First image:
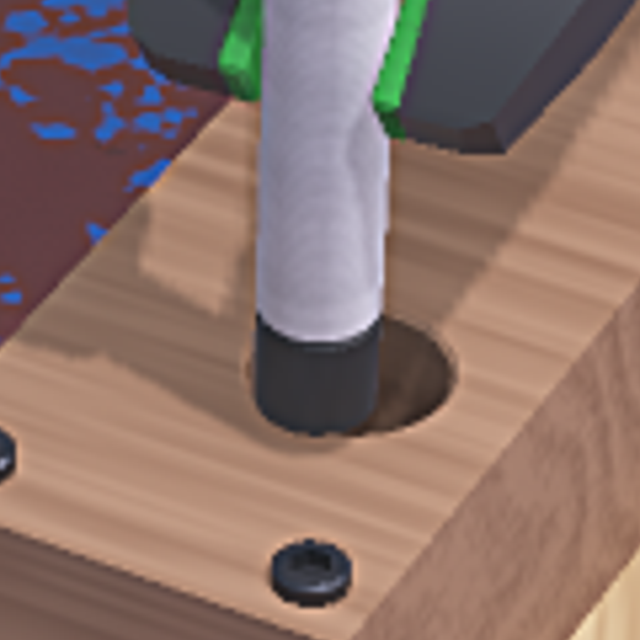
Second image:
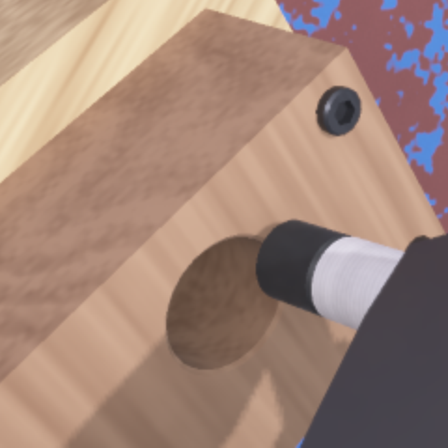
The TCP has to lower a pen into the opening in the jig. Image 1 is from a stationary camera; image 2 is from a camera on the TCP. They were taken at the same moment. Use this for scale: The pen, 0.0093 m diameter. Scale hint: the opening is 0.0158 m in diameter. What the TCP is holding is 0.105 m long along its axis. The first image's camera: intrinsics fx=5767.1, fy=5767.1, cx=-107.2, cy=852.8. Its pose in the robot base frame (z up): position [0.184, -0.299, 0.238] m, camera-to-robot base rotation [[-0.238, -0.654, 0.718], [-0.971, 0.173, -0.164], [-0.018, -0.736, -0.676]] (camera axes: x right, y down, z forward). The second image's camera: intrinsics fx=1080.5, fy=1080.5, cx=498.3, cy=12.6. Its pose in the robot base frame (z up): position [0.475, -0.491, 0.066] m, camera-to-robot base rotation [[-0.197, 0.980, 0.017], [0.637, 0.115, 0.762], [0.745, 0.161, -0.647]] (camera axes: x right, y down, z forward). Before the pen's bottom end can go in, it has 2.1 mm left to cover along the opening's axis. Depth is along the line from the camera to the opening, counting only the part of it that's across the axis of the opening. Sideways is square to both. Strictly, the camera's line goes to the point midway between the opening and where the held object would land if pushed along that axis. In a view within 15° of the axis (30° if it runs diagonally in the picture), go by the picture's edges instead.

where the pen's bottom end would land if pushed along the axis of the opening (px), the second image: (271, 251)
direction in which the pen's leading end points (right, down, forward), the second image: [-0.78, -0.08, 0.62]
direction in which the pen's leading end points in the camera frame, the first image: [0.03, 0.67, 0.74]
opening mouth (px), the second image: (229, 304)

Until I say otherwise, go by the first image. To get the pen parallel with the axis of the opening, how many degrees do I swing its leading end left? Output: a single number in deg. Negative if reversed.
0

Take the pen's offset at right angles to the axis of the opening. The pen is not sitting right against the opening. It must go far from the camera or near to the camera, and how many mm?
Far from the camera, by 7.2 mm.
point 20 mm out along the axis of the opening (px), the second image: (341, 369)
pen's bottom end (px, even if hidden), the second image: (282, 257)
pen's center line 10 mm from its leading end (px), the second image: (340, 277)
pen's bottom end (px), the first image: (314, 403)
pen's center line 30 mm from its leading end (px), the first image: (326, 96)

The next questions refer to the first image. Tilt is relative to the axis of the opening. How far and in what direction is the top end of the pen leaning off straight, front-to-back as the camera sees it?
5° toward the camera

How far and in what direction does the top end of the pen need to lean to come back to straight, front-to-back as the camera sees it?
5° away from the camera
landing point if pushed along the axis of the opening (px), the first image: (313, 425)
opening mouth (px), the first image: (349, 368)
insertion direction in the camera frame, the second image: [-0.75, -0.16, 0.65]
